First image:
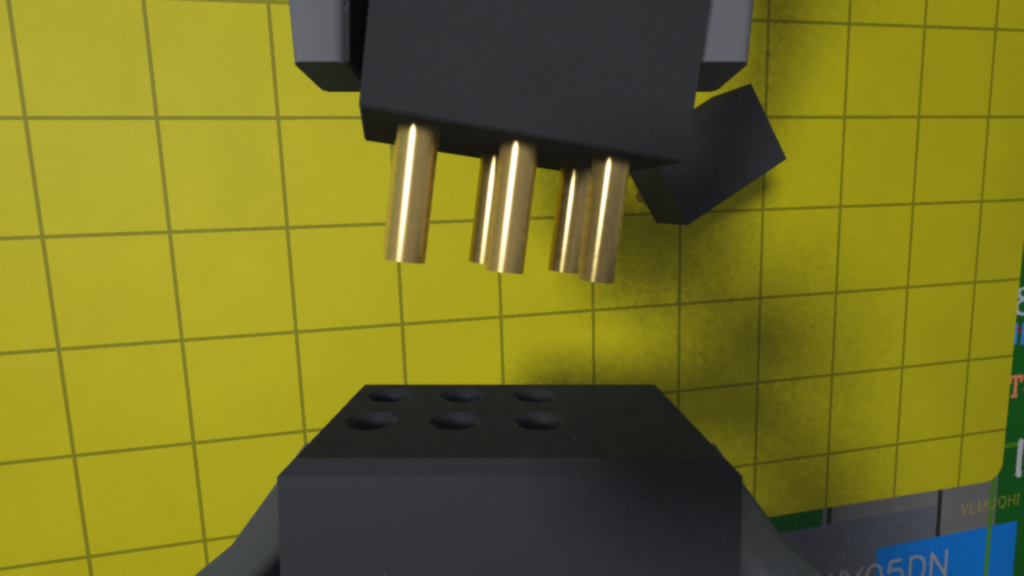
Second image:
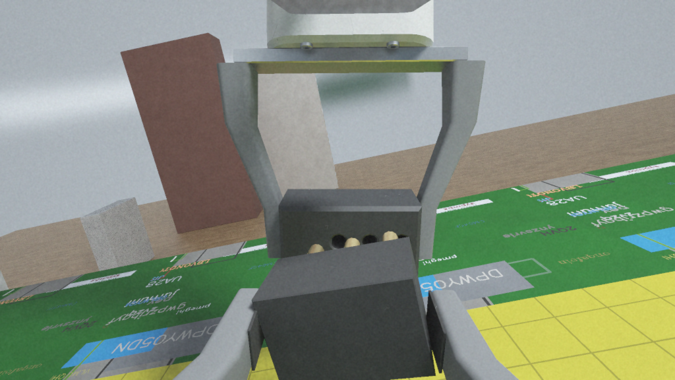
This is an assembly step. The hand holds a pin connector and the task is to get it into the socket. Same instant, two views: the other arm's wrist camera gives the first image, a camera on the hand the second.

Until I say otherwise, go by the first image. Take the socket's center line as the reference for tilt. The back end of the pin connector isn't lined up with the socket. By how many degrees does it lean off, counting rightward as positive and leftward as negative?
+7°
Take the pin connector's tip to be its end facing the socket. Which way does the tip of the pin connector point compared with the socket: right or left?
Left
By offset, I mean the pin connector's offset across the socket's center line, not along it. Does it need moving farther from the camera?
Yes.
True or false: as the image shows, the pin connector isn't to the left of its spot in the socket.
True
